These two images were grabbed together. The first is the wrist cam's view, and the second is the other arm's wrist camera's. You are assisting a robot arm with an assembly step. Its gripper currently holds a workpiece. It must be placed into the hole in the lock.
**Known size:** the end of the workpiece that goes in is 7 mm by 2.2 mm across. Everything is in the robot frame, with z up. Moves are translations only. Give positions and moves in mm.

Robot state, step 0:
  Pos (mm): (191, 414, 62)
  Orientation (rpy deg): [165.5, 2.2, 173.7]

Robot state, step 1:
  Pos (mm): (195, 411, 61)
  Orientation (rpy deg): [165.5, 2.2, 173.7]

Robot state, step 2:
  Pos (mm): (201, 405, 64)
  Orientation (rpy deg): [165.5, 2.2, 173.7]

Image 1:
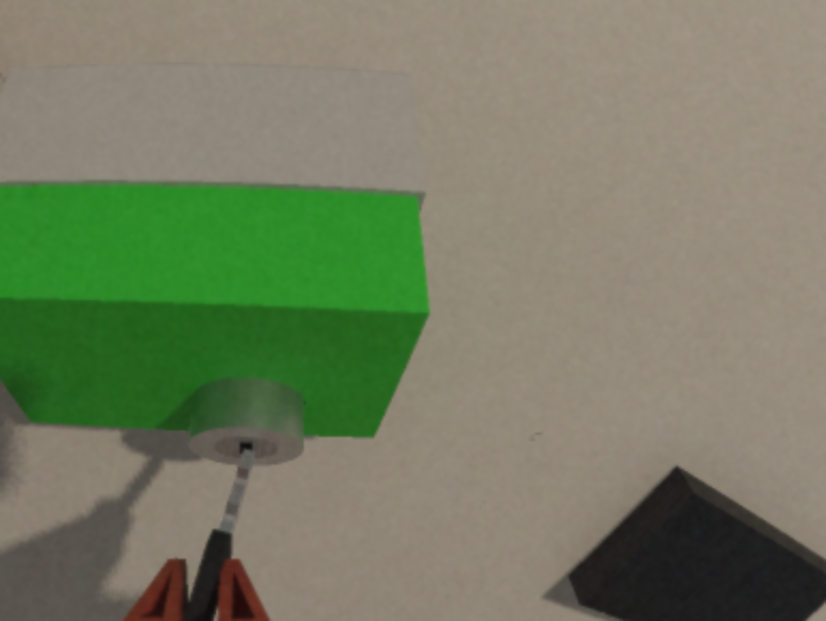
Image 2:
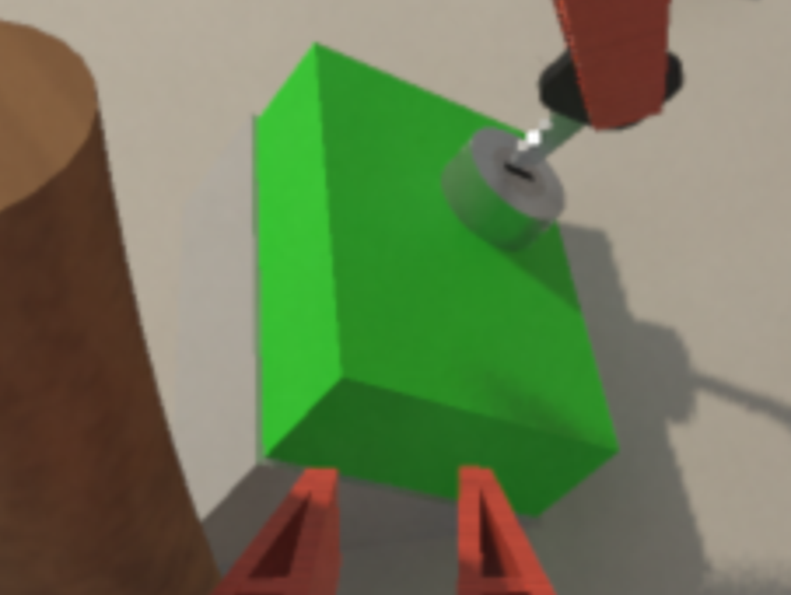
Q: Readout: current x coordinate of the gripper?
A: 201
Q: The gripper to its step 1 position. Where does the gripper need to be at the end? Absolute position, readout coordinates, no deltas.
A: (195, 411, 61)
